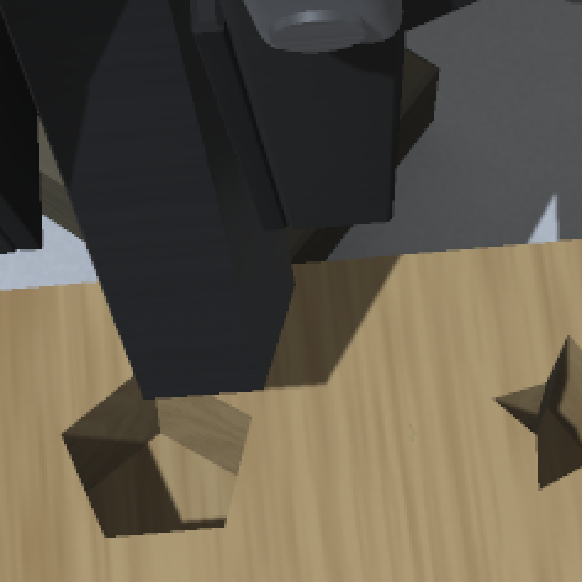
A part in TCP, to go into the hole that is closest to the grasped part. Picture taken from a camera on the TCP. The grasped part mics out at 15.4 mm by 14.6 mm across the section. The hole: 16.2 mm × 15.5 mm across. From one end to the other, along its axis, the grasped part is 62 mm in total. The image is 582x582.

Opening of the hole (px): (158, 454)
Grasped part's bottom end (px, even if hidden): (202, 325)
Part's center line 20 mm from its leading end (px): (169, 207)
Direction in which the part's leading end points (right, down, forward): [0.11, 0.42, 0.90]
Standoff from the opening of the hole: 13 mm
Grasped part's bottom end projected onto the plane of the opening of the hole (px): (207, 386)
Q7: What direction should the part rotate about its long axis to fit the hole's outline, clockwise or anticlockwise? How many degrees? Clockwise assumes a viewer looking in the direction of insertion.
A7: Anticlockwise, 3°
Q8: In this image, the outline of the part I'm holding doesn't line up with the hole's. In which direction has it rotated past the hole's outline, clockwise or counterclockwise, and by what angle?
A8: Clockwise, 3°.
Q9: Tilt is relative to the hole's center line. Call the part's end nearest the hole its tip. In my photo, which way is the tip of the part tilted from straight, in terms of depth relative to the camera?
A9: Toward the camera
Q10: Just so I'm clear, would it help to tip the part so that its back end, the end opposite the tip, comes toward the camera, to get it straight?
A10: Yes
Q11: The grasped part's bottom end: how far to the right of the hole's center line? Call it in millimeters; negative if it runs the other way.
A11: 5
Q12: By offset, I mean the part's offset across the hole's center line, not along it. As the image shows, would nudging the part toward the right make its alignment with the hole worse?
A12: Yes
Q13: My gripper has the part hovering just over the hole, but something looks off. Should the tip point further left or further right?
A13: Further left.
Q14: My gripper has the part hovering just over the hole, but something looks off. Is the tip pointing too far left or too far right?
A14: Too far right.
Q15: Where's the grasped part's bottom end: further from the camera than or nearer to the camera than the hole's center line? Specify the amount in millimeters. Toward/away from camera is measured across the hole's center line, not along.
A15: Further, 6 mm
